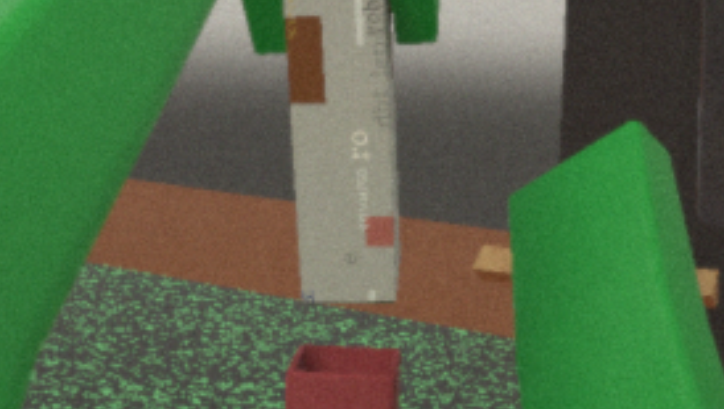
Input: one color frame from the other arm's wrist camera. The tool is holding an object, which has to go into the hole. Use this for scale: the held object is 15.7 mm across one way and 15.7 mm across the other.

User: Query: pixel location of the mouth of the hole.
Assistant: (345, 360)

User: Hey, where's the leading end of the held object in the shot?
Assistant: (352, 284)

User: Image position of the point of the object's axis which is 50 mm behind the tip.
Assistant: (339, 8)

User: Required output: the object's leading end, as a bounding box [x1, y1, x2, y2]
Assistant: [308, 265, 395, 304]

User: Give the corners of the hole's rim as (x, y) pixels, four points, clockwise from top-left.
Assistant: (305, 345), (394, 349), (388, 374), (293, 370)

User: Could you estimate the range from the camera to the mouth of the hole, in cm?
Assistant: 27.3 cm

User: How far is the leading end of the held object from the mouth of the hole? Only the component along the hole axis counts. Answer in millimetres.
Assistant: 13.4 mm

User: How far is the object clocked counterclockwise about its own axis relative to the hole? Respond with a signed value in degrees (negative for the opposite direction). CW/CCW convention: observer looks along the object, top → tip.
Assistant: +1

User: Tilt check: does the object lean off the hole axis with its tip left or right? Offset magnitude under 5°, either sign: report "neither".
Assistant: neither

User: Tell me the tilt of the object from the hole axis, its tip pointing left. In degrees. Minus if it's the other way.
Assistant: -4

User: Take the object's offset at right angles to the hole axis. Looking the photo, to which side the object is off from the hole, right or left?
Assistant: Right

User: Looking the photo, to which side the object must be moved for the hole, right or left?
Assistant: Left

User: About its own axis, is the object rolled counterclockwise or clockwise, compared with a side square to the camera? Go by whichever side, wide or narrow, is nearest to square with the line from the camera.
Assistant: clockwise

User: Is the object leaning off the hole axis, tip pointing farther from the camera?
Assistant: yes

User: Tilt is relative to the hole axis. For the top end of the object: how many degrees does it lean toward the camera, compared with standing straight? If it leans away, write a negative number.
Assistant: +15°

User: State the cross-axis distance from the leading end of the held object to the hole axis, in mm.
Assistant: 0.9 mm
